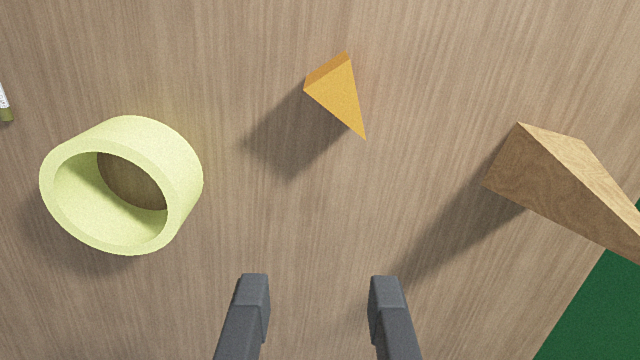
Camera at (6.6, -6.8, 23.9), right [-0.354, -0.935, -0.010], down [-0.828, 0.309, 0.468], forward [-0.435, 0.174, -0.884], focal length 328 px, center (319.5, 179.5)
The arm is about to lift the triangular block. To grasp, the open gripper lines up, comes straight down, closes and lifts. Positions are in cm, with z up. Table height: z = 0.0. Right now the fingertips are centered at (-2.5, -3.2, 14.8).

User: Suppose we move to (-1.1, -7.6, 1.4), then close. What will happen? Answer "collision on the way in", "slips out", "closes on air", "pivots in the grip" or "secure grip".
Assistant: collision on the way in

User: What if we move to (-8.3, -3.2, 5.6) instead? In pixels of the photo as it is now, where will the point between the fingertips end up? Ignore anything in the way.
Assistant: (350, 249)

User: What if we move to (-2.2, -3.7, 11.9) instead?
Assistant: (328, 236)

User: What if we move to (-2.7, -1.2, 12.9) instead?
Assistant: (281, 275)

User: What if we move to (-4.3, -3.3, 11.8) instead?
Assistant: (336, 270)

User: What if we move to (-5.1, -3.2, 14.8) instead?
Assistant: (341, 336)

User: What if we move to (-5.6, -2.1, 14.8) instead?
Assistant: (320, 349)

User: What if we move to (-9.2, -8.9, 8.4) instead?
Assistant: (445, 263)
